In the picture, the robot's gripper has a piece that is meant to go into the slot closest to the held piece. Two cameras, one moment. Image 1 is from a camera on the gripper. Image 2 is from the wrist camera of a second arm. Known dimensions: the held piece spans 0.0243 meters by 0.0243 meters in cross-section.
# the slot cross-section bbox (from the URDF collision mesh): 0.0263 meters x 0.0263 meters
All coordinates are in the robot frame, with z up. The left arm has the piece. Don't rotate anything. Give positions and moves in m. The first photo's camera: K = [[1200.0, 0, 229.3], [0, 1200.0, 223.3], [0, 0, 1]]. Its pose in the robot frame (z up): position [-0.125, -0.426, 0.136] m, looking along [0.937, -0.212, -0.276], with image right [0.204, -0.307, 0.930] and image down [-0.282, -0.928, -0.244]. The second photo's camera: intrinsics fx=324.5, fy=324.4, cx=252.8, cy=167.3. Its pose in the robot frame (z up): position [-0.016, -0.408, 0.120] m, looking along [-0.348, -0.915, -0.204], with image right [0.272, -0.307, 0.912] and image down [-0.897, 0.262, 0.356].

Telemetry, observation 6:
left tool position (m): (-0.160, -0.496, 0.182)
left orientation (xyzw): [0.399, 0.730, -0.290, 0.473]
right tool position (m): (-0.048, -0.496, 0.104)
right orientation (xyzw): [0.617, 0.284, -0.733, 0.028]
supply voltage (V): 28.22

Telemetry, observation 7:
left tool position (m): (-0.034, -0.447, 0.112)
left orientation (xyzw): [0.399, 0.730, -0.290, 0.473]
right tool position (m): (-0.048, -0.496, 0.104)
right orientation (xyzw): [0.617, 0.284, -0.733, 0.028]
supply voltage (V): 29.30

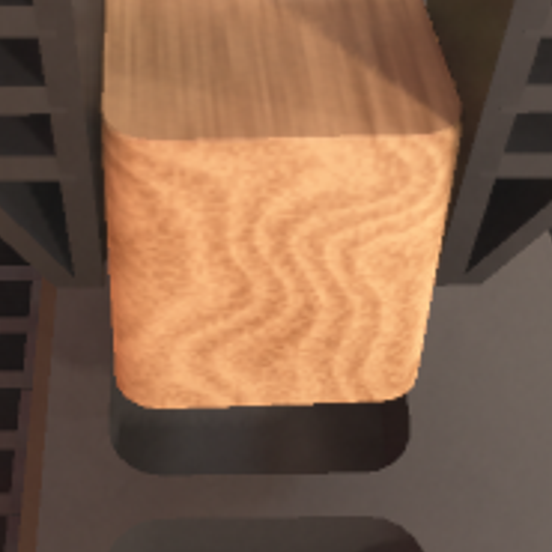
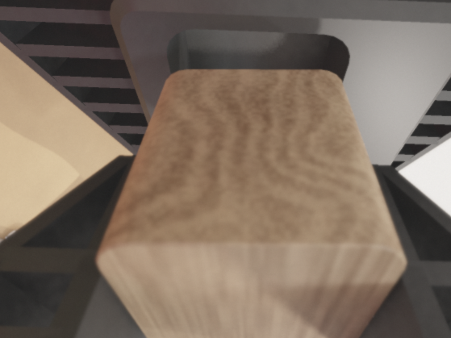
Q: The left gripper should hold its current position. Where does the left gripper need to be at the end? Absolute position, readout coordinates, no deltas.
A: (-0.034, -0.447, 0.112)

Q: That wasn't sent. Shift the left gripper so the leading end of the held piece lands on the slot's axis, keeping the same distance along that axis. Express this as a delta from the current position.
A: (0.000, 0.000, 0.000)

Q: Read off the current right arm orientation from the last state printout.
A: [0.617, 0.284, -0.733, 0.028]
